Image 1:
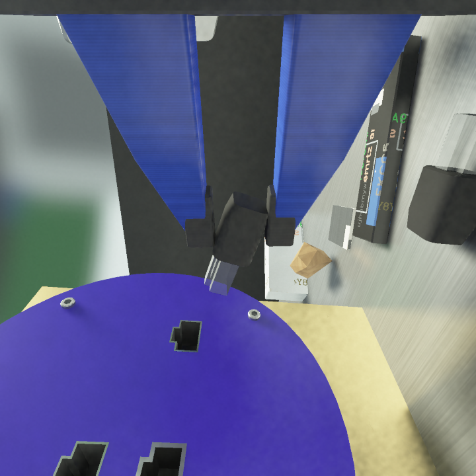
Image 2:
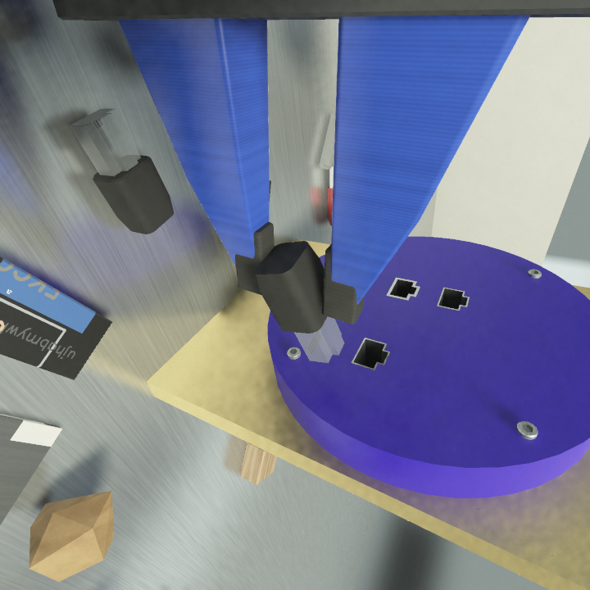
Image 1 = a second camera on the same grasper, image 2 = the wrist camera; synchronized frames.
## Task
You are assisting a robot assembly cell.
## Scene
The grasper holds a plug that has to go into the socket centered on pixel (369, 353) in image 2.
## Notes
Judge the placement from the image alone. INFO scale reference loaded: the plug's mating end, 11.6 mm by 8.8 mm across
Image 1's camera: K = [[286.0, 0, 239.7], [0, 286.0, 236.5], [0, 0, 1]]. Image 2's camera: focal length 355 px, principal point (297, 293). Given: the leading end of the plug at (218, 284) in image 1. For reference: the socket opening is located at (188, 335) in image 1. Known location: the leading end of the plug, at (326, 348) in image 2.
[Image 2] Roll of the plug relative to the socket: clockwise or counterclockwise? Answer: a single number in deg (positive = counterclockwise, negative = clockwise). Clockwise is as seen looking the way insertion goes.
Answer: 1
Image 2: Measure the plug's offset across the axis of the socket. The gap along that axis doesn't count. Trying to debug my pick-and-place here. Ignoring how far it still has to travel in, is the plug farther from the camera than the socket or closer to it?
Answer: Closer
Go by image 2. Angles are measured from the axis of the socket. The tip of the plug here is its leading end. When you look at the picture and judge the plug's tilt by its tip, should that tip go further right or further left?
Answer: The tip should go further left.
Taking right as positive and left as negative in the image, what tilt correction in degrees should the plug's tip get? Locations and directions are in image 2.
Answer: -16°
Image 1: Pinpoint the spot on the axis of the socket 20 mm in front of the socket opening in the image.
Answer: (188, 296)
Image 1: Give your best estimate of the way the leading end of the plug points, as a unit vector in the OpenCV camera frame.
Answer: [-0.33, 0.84, 0.42]
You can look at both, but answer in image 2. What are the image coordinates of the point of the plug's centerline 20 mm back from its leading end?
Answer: (303, 301)
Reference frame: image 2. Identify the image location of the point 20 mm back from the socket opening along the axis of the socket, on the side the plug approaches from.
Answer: (370, 309)
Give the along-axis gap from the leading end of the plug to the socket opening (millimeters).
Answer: 12.5 mm
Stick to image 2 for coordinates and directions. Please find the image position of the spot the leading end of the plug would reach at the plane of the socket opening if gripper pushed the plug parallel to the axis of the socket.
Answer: (328, 374)
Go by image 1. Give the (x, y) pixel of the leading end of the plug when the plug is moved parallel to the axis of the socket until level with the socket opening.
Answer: (216, 307)
